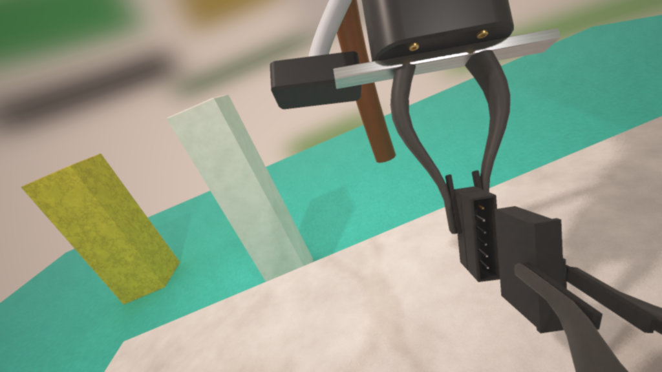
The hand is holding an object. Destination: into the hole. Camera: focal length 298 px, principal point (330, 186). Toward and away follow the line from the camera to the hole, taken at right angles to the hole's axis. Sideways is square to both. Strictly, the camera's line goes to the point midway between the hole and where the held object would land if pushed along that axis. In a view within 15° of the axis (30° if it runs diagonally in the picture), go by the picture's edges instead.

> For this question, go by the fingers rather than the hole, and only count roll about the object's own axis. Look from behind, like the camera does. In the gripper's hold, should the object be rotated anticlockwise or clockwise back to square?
It should be rotated clockwise by 11 degrees.
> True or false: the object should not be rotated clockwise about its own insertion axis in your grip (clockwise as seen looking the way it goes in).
False
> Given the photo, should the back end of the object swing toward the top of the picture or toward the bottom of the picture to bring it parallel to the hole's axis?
down
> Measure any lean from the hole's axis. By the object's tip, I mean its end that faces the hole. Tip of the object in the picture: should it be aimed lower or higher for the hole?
higher
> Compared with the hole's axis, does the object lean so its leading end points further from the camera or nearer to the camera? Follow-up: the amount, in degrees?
2° nearer
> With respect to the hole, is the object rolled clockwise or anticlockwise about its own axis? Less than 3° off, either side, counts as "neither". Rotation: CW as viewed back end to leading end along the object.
neither
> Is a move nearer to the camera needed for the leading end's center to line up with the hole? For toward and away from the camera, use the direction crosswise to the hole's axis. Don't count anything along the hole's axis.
yes
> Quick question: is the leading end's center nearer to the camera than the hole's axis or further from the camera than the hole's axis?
further
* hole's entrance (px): (487, 239)
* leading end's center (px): (507, 251)
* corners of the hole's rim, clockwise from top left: (473, 200), (493, 197), (499, 277), (480, 280)
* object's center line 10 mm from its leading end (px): (522, 260)
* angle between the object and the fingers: 3°
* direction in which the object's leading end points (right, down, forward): [0.00, -0.15, 0.99]
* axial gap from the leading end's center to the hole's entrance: 1.34 cm
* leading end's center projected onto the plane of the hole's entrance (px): (492, 240)
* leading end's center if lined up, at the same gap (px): (501, 250)
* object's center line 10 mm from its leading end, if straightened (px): (521, 261)
